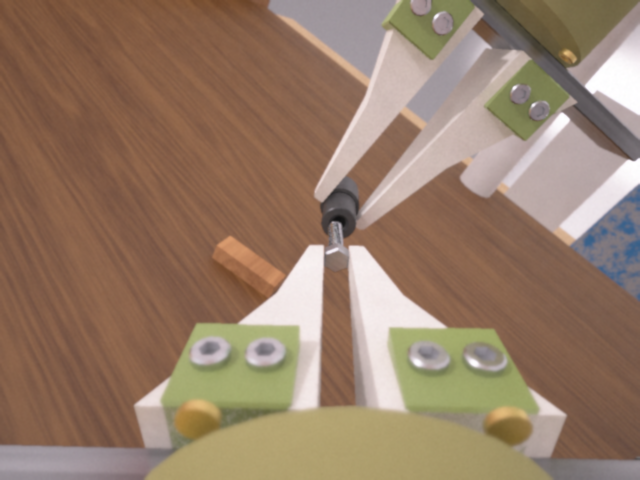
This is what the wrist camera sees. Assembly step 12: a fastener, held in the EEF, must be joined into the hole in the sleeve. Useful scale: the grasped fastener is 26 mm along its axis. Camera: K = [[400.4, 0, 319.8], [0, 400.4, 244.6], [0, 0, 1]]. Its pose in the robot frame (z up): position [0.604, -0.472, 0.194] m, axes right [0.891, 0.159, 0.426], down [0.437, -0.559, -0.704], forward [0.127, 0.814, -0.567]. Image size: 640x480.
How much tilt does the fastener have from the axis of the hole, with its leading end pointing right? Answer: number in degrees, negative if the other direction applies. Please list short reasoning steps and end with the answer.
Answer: Leading end at (335, 227)
20 mm back along its center line: (336, 252)
If it were straight, that would be at (333, 252)
The difference has a component of 2.6 px right
At about 3.1 px/mm, that's 2.6 / 3.1 = 0.8 mm
Its back end leans asin(0.8 / 20) = 2° that way, so its leading end points left
Answer: -2
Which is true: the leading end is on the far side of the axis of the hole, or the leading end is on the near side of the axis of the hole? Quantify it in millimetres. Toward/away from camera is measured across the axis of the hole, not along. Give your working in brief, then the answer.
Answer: Leading end at (335, 227), hole at (338, 223)
Gap along the axis ≈ 0.2 mm
Pushed straight in, it lands at (335, 227)
Its miss has a component of 3.6 px to the far side
Scale that way ≈ 2.5 px/mm
Offset = 3.6 / 2.5 = 1.4 mm
Answer: 1.4 mm to the far side
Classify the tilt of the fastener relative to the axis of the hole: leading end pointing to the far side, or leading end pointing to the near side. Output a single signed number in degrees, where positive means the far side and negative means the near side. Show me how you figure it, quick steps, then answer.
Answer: Leading end at (335, 227)
20 mm back along its center line: (336, 252)
If it were straight, that would be at (333, 252)
The difference has a component of 0.1 px to the near side
At about 2.75 px/mm, that's 0.1 / 2.75 = 0.0 mm
Its back end leans asin(0.0 / 20) = 0° that way
Answer: 0
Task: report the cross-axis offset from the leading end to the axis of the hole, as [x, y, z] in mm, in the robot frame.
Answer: [0.4, 0.3, 1.8]
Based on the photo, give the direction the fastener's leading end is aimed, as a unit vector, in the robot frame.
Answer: [-0.06, 0.98, -0.19]
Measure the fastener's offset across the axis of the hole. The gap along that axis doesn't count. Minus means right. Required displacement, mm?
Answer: -1.1 mm
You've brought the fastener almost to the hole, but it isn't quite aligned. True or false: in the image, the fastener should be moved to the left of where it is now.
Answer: False
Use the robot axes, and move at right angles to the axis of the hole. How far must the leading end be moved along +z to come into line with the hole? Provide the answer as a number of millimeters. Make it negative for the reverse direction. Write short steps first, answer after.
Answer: Move right ≈ 1.1 mm, along [0.91, 0.09, 0.40]
Move to the far side ≈ -1.4 mm, along [0.41, -0.15, -0.90]
z: 1.1 × 0.4 + -1.4 × -0.9 = 1.7 mm
Answer: 1.7
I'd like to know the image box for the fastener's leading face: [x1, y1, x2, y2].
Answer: [328, 221, 341, 233]
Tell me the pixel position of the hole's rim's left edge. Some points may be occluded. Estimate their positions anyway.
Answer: (331, 223)
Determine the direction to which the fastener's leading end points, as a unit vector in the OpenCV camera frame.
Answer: [0.02, -0.44, 0.90]
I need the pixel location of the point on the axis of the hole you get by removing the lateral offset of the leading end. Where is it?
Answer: (338, 224)
